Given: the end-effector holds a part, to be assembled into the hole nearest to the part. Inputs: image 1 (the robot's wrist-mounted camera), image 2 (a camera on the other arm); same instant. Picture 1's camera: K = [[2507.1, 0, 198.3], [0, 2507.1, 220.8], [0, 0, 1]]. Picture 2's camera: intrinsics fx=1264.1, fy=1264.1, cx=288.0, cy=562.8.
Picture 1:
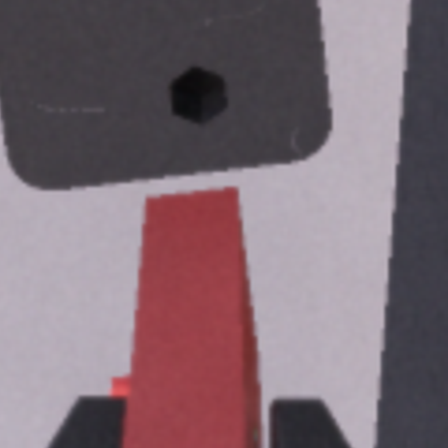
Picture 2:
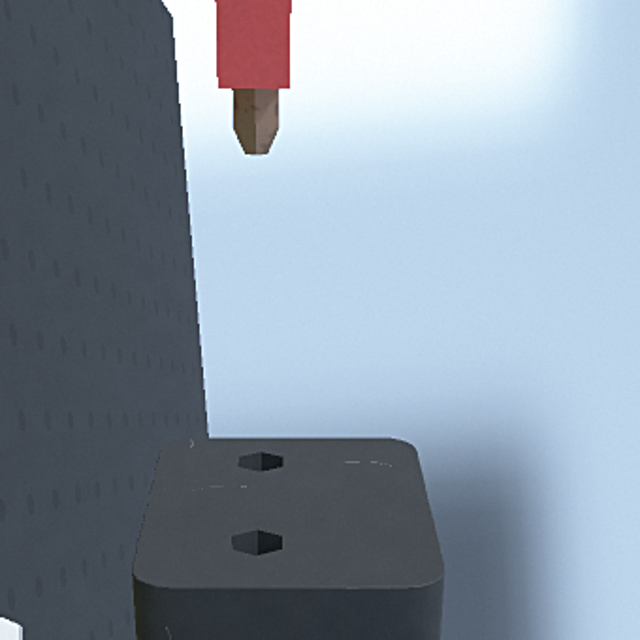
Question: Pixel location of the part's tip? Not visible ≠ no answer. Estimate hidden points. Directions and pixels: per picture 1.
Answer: (203, 245)
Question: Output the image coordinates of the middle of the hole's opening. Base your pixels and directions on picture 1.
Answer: (198, 95)
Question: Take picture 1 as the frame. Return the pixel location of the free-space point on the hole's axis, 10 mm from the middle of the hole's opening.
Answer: (198, 127)
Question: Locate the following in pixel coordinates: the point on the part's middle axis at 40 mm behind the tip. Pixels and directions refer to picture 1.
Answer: (201, 405)
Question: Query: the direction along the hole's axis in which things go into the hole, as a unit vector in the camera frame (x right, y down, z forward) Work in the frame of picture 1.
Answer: [-0.01, -0.39, 0.92]
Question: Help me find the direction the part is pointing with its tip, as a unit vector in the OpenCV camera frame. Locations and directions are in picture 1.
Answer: [0.01, -0.31, 0.95]
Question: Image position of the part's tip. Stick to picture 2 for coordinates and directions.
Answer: (256, 152)
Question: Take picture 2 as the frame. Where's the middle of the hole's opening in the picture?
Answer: (260, 461)
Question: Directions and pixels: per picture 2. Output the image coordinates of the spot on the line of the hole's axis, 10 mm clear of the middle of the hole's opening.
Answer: (260, 393)
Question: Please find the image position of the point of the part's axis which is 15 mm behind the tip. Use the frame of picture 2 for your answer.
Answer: (255, 22)
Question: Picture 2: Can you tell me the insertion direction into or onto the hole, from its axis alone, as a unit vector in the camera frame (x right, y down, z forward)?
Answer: [0.00, 0.89, 0.46]
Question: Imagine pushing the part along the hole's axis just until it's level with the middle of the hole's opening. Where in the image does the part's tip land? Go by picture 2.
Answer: (259, 461)
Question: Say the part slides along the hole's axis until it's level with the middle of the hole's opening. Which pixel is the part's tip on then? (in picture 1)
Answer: (199, 96)
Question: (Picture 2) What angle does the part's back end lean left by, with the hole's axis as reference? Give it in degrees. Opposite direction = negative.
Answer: -0.1
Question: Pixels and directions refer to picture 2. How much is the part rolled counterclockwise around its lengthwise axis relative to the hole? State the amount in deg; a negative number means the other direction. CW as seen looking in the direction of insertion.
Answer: 0.0
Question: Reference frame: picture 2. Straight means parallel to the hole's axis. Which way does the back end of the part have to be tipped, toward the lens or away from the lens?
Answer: Away from the lens
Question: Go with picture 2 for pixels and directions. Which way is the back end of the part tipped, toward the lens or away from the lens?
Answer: Toward the lens
